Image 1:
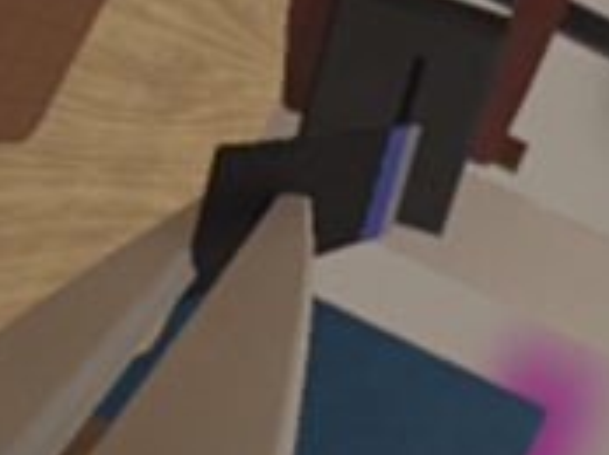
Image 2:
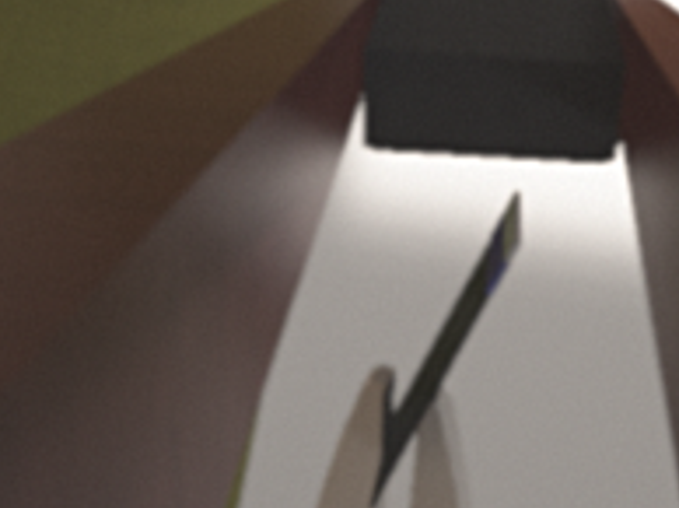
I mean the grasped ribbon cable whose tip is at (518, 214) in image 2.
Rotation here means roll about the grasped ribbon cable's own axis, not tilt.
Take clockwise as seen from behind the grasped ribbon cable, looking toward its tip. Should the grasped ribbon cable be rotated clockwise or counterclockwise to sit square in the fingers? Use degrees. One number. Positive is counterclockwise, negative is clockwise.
18
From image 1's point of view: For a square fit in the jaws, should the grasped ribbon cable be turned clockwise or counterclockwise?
counterclockwise
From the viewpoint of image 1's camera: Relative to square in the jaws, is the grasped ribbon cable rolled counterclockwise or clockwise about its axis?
clockwise
